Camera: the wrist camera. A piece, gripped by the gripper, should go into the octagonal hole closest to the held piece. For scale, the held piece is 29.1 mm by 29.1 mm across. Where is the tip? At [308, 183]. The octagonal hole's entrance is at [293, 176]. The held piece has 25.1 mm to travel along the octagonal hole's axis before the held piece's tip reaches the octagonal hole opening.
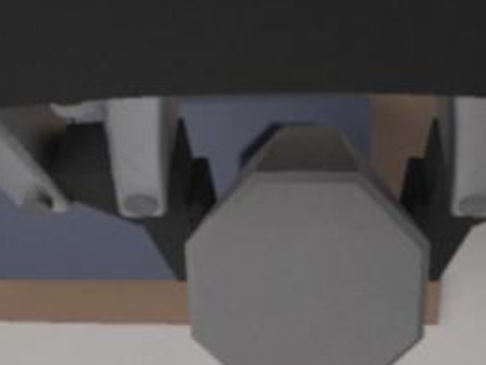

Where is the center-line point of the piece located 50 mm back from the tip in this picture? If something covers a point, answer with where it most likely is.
[308, 231]

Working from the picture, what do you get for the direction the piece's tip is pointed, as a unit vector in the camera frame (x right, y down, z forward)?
[0.00, -0.31, 0.95]

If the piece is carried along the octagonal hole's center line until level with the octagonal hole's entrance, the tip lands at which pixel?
[308, 167]

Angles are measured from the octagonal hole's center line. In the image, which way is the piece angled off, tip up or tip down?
Tip down

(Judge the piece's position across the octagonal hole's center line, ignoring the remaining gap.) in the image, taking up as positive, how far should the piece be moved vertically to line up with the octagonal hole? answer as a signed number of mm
-2.9 mm

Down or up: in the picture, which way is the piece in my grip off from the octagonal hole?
up
